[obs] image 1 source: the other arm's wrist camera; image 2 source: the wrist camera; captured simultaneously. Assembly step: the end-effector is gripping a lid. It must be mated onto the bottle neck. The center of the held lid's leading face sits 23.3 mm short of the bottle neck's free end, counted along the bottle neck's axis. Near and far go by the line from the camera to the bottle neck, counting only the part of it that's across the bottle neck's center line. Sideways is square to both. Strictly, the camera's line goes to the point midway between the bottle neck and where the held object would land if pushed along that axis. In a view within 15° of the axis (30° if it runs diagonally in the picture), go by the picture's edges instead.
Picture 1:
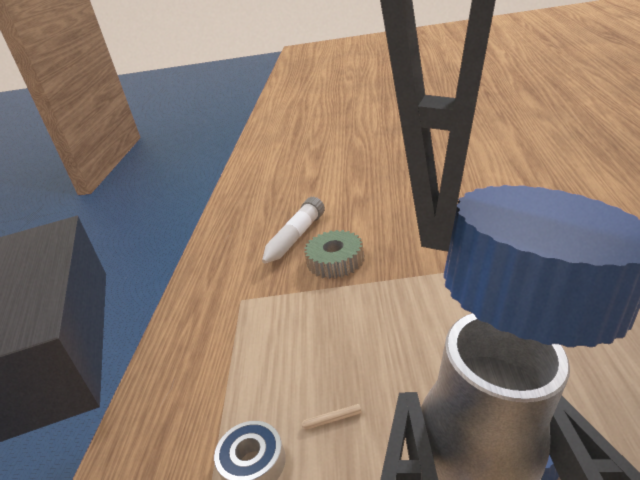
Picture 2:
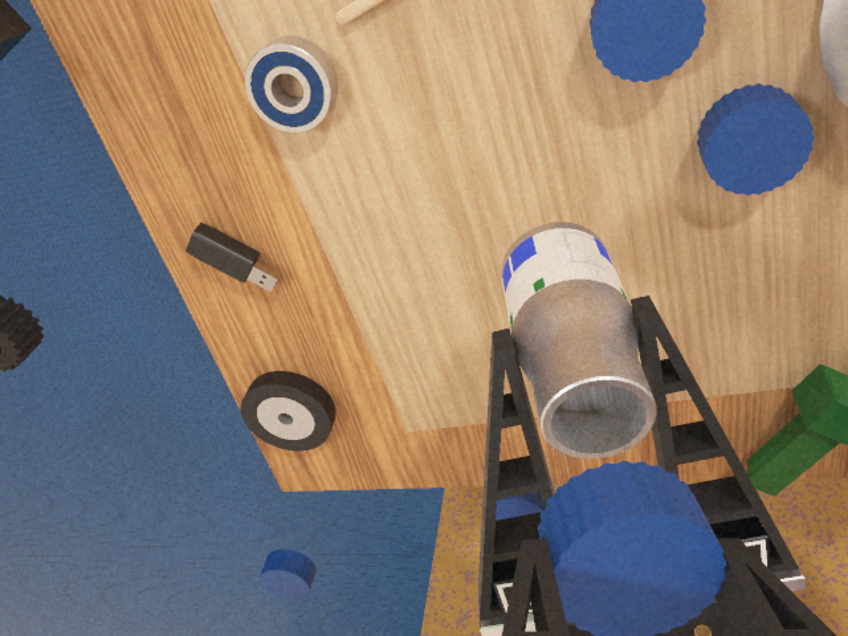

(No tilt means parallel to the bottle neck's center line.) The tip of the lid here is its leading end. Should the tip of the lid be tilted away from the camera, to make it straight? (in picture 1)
Yes

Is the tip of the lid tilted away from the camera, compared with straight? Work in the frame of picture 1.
No

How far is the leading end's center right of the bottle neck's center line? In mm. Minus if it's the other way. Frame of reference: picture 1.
1.5

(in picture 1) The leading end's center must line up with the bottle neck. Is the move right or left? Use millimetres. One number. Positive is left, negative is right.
1.5

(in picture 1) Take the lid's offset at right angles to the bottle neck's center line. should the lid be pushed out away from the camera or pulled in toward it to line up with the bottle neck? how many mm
pushed out away from the camera, 6.6 mm

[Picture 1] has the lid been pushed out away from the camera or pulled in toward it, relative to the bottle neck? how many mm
pulled in toward the camera, 6.6 mm

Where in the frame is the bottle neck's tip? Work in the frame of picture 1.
x=506, y=350

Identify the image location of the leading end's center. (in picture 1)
x=533, y=291

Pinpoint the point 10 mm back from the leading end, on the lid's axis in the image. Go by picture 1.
x=547, y=243

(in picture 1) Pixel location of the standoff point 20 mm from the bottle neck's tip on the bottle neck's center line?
x=527, y=282

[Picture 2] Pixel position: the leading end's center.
x=617, y=524

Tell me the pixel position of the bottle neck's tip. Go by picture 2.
x=598, y=421

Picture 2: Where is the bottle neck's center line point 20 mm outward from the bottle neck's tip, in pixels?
x=618, y=490

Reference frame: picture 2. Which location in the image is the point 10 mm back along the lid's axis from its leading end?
x=630, y=560

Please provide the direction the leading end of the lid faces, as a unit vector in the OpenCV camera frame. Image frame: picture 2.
[-0.01, -0.45, 0.89]

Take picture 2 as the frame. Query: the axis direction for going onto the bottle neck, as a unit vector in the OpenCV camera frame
[0.00, -0.60, 0.80]

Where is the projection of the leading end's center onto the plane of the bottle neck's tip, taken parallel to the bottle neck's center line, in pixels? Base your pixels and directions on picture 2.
x=594, y=441

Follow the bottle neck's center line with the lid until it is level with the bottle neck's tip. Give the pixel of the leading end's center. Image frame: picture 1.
x=507, y=374
